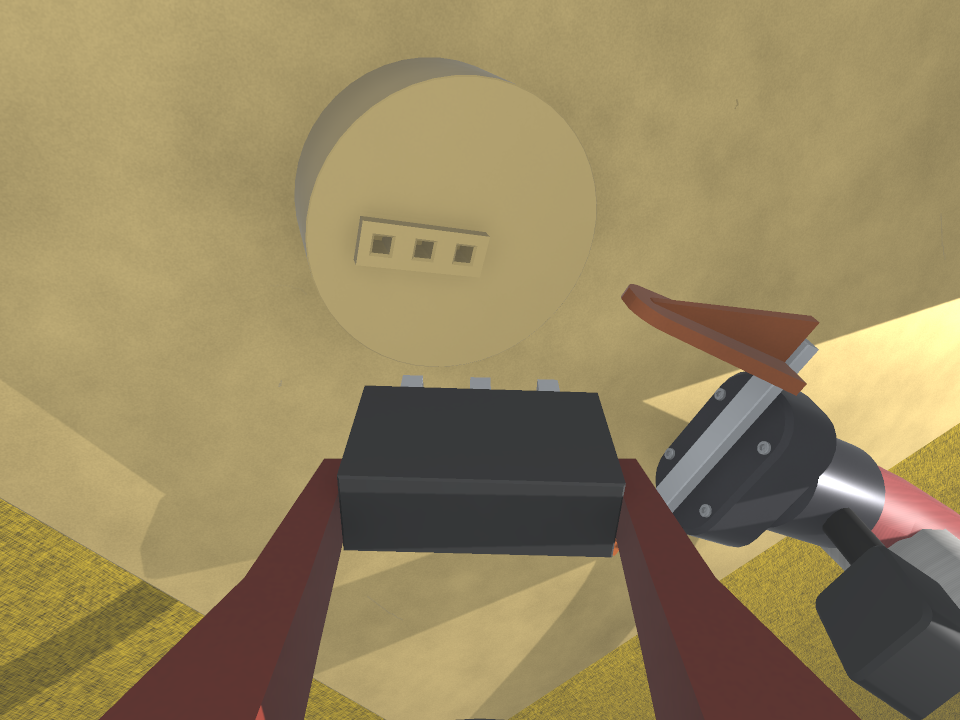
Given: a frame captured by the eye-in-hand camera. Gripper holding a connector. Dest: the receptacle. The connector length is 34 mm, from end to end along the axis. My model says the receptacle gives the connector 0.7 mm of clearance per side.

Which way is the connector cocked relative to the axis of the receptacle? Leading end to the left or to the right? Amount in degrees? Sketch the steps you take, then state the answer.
Leading end at (480, 386)
30 mm back along its center line: (480, 497)
If it were straight, that would be at (546, 500)
The difference has a component of 64.9 px to the left
At about 6.86 px/mm, that's 64.9 / 6.86 = 9.5 mm
Its rear end leans asin(9.5 / 30) = 18° that way, so its leading end points to the right
Answer: right, 18°

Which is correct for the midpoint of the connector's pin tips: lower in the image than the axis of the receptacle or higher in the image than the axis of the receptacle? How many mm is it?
higher, 4.0 mm

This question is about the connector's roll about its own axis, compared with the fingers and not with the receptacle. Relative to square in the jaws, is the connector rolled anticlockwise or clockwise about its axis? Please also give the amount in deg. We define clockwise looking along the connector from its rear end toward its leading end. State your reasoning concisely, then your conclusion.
Across its leading end, its midline runs from (403, 383) to (556, 388)
Square in the fingers, that would run from (403, 386) to (556, 386)
So it's rolled about 2° clockwise
Answer: clockwise, 2°

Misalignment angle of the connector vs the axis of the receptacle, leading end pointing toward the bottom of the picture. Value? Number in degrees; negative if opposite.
4

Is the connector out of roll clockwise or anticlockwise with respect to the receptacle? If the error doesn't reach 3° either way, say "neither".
anticlockwise

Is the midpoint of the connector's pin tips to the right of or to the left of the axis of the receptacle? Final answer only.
left

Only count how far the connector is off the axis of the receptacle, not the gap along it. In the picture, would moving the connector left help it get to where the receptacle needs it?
No

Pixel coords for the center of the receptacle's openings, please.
(424, 250)

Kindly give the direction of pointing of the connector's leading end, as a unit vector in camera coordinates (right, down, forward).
[0.00, -0.48, 0.88]

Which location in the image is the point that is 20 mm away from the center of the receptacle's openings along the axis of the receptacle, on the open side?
(444, 279)

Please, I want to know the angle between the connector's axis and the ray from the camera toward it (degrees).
31°

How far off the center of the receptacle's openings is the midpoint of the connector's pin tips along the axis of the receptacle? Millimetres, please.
73.3 mm

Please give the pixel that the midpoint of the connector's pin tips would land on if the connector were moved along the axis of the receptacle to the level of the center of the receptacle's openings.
(394, 240)

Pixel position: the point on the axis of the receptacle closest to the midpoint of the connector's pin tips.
(521, 396)
